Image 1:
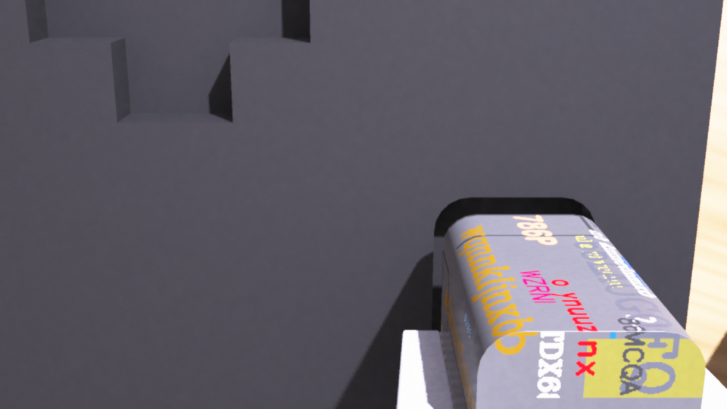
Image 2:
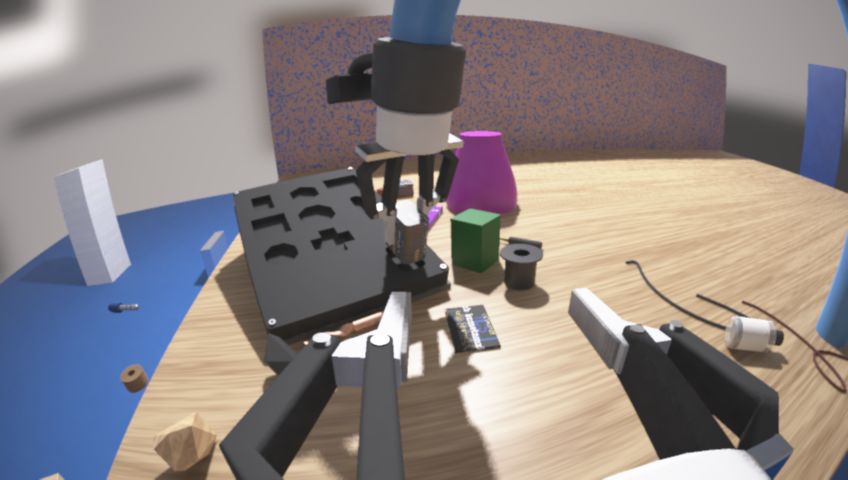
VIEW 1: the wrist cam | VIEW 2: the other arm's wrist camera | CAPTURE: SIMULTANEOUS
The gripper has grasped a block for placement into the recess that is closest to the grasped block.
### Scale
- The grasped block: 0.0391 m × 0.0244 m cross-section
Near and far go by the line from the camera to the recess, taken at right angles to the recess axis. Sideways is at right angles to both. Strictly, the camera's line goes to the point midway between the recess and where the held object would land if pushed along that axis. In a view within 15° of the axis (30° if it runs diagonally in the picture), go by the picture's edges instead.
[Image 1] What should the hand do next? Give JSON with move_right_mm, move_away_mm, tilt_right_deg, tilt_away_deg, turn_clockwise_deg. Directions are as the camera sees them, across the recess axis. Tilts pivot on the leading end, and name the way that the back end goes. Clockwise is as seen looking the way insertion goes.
{"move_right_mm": -0.1, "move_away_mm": 0.2, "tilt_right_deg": 0, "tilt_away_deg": 0, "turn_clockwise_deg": 0}
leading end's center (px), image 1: [517, 332]
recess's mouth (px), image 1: [510, 315]
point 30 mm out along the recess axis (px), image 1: [546, 407]
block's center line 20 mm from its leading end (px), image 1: [543, 395]
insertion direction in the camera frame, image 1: [0.00, -0.28, 0.96]
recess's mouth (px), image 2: [404, 256]
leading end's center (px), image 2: [405, 250]
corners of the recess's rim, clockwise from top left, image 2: [383, 248], [406, 241], [427, 264], [403, 272]
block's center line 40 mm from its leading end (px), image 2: [407, 213]
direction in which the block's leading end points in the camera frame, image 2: [-0.08, 0.81, 0.58]
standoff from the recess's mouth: 7.3 mm
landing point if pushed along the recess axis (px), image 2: [404, 256]
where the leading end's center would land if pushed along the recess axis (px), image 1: [510, 314]
